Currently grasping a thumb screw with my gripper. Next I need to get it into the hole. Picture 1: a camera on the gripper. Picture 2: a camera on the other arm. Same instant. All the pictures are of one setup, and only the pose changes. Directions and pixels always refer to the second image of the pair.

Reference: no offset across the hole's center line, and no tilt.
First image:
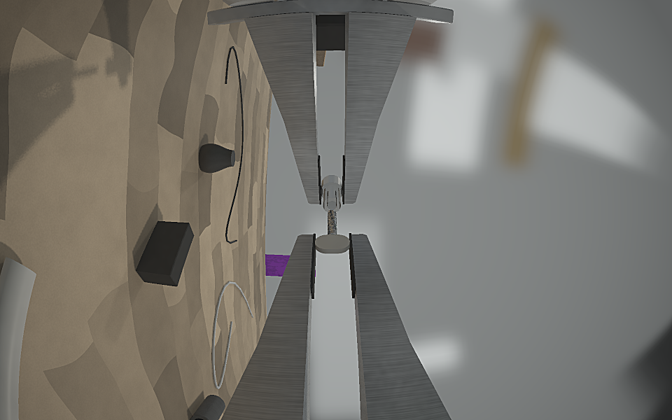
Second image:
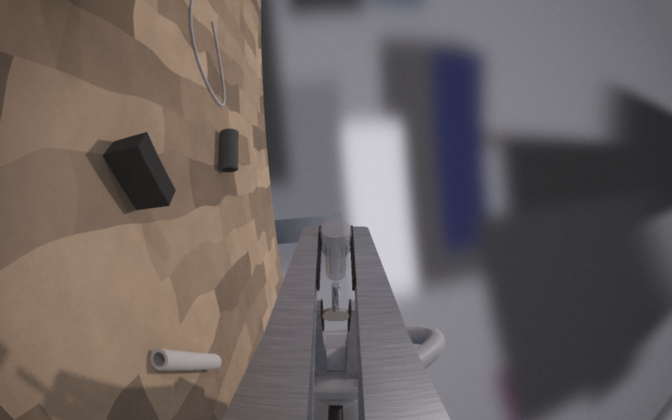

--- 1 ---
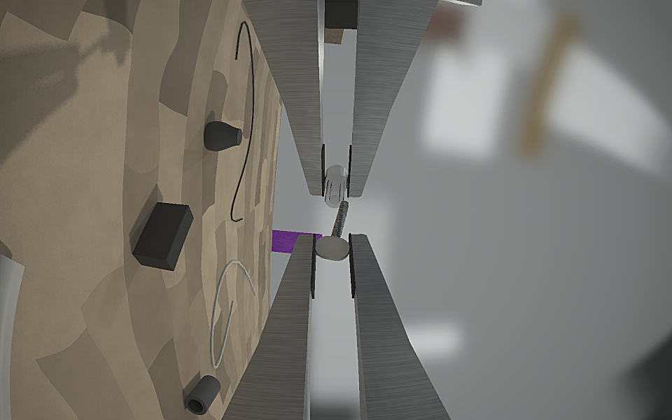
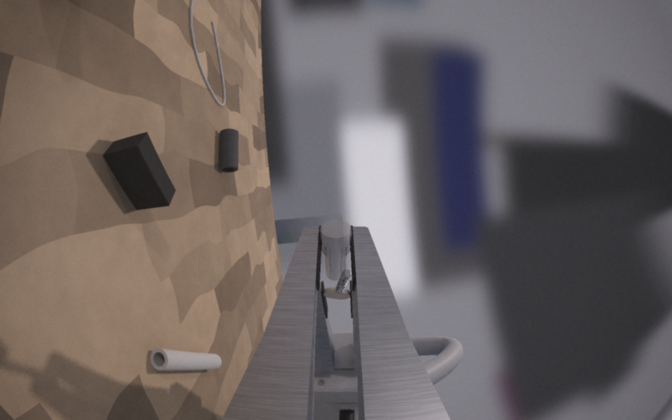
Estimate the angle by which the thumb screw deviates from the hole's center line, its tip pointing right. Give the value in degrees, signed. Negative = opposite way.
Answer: 11.0
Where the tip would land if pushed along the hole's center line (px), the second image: (347, 271)

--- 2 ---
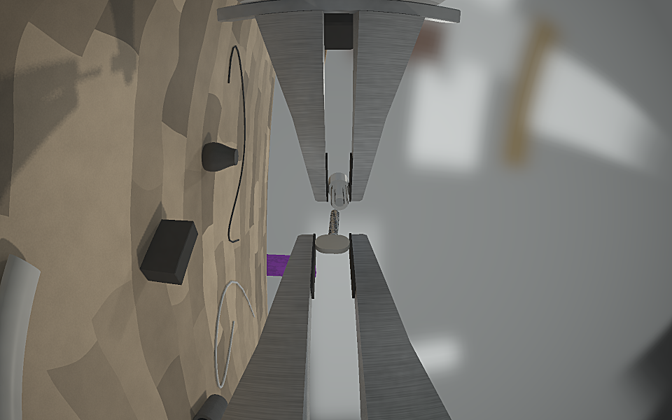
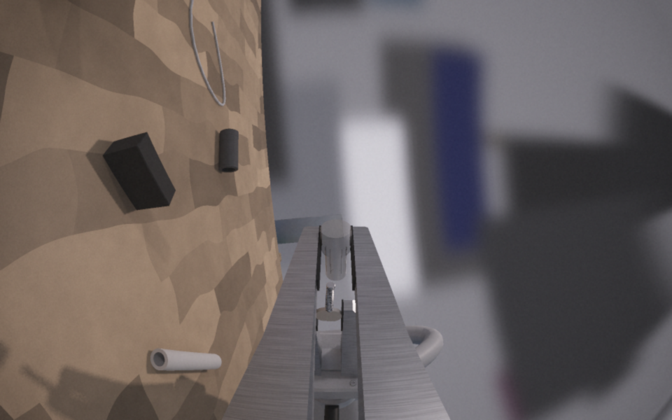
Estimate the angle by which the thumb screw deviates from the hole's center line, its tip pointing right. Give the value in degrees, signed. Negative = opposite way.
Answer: 3.5
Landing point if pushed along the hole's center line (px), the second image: (330, 272)

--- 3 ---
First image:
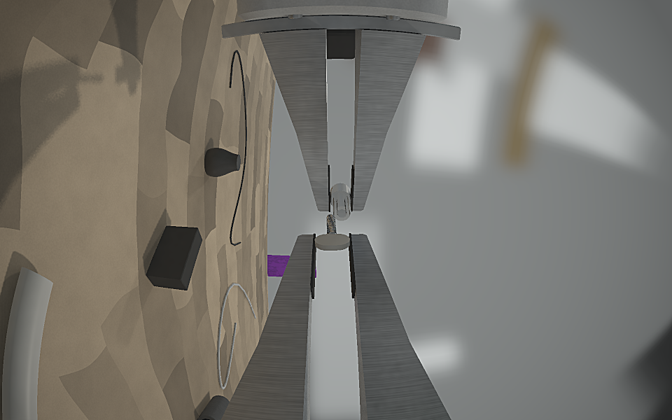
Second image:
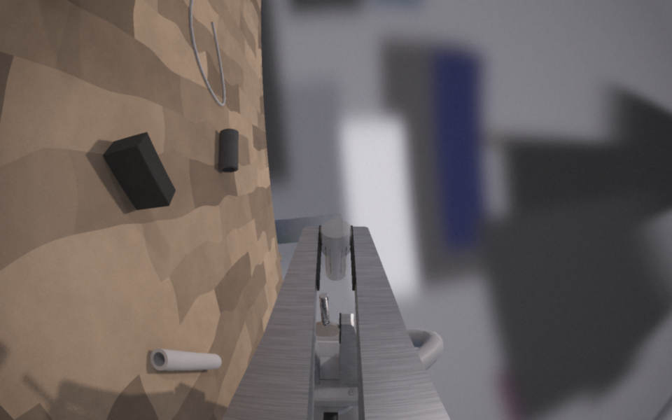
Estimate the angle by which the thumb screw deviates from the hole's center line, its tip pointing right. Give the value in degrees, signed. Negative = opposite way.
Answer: -1.2
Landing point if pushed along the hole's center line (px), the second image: (322, 279)
